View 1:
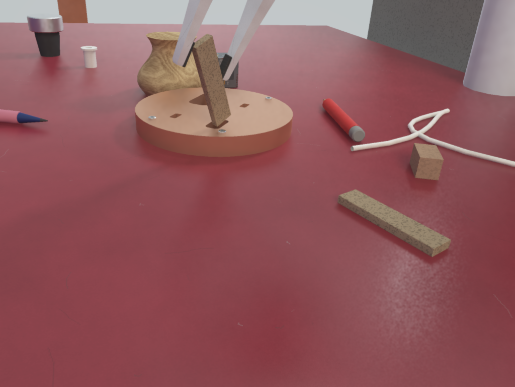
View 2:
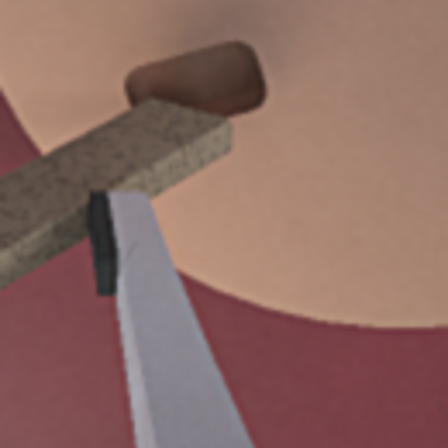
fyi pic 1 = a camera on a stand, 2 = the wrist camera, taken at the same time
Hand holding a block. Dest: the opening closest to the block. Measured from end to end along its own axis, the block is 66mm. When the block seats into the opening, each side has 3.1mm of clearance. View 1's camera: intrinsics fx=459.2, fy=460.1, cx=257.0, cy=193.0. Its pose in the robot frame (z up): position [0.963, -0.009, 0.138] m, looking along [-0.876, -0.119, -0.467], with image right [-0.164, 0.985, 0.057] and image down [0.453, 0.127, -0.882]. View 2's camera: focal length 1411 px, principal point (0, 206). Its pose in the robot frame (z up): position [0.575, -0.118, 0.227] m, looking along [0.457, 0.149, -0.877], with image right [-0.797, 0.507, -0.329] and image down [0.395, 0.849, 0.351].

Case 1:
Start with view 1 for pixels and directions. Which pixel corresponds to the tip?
(221, 119)
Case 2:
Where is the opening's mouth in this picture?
(217, 123)
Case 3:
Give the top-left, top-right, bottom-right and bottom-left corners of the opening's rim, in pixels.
(203, 126), (216, 118), (230, 120), (217, 129)
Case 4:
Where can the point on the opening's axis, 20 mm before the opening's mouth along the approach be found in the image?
(217, 97)
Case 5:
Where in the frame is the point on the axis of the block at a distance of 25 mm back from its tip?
(214, 92)
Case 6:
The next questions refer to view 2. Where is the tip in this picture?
(190, 124)
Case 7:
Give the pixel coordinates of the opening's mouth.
(194, 88)
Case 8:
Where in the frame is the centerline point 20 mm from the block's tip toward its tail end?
(106, 171)
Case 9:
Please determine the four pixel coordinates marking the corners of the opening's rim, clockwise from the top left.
(118, 71), (251, 35), (273, 106), (141, 139)
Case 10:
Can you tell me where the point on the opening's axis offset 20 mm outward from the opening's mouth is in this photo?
(165, 128)
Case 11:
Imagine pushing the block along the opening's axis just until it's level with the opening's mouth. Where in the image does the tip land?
(196, 115)
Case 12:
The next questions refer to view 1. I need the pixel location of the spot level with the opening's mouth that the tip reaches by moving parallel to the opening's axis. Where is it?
(221, 125)
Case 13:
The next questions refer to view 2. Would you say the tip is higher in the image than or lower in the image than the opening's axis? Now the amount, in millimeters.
4.3 mm lower
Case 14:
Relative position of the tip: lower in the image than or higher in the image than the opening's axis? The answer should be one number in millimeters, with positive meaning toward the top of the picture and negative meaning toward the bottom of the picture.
-4.3
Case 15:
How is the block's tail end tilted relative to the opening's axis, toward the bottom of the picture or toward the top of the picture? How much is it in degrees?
6.6° down
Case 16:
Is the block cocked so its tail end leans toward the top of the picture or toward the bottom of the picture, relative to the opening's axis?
Down
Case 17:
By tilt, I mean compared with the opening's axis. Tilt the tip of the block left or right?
Left
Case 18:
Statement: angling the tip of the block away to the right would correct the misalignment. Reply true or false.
false
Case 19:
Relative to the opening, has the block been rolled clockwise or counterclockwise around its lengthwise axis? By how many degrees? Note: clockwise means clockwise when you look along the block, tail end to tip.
19.8° clockwise
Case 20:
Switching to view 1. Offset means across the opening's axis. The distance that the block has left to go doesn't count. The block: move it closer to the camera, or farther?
Farther
